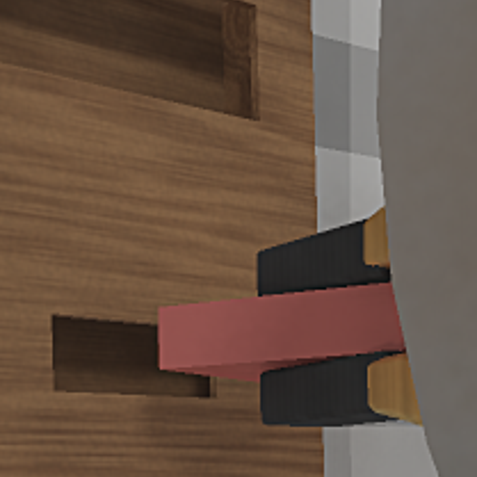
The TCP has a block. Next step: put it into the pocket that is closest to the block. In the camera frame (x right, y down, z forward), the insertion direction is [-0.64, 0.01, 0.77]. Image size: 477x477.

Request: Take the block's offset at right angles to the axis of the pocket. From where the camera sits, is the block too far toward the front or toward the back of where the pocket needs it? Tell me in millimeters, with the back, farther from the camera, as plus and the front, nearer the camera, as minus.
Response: +1 mm
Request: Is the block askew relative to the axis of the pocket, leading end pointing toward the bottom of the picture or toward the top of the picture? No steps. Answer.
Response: Up
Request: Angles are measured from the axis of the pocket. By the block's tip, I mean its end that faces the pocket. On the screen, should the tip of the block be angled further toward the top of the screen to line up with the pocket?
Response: No
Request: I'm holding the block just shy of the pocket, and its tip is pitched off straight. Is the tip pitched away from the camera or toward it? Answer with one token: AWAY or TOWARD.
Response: TOWARD
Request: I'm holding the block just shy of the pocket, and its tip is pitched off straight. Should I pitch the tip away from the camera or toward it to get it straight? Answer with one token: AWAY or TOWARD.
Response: AWAY
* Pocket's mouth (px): (138, 358)
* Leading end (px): (212, 347)
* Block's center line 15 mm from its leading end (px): (331, 337)
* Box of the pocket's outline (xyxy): [51, 313, 217, 398]
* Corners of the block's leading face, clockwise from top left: (156, 307), (261, 328), (262, 383), (157, 369)
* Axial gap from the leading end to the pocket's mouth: 13 mm
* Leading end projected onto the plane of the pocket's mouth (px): (149, 360)
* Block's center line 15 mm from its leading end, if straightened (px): (297, 330)
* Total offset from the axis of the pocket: 2 mm
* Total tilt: 20°
